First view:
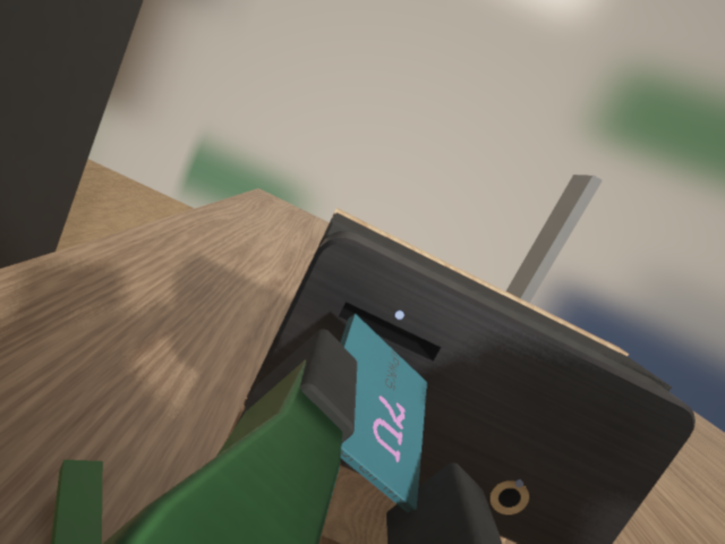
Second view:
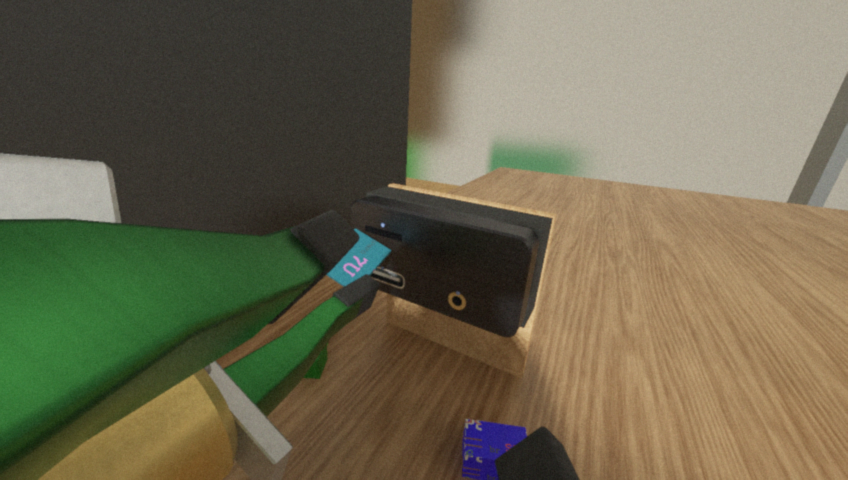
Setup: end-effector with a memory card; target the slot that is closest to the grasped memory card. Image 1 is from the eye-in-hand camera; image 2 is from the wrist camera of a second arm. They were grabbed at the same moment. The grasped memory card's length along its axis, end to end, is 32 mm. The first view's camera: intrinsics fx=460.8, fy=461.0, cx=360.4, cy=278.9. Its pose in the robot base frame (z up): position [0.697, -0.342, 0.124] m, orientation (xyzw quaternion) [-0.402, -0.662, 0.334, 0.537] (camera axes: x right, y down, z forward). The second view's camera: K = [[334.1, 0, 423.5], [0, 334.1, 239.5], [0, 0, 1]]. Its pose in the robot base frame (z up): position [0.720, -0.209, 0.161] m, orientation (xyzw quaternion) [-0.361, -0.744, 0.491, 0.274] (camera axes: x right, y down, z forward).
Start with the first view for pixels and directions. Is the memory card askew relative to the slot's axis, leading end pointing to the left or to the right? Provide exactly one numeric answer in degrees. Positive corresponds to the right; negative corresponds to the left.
12
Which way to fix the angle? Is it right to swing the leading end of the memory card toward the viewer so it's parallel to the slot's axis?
no
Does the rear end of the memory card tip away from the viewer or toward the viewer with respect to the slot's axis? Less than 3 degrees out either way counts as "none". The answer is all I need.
away
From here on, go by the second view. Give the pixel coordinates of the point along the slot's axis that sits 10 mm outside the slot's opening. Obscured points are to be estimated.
(371, 238)
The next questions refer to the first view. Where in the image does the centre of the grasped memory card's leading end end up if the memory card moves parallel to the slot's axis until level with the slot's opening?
(387, 337)
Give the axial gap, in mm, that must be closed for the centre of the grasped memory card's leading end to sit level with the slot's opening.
8.8 mm
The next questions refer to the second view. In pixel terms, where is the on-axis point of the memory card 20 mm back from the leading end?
(349, 263)
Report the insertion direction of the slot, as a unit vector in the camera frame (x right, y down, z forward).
[0.51, -0.29, 0.81]
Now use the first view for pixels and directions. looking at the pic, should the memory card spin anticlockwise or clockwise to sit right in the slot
anticlockwise
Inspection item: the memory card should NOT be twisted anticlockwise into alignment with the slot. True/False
False
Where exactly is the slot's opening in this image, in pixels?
(390, 331)
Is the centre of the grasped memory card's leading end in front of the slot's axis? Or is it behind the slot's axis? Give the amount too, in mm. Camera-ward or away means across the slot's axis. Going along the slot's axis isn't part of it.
behind, 1.3 mm
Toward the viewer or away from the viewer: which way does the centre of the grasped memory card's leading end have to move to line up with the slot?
toward
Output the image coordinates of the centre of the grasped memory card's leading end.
(388, 350)
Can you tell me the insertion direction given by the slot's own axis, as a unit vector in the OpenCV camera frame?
[0.01, -0.22, 0.98]
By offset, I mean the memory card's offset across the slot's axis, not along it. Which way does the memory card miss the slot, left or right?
left
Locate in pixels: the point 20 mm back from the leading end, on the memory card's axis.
(375, 418)
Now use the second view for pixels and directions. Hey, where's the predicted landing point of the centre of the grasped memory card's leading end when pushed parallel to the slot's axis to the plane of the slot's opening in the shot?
(382, 235)
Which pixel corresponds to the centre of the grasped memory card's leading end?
(373, 240)
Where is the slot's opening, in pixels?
(383, 233)
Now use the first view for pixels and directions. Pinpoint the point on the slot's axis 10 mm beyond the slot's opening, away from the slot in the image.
(392, 346)
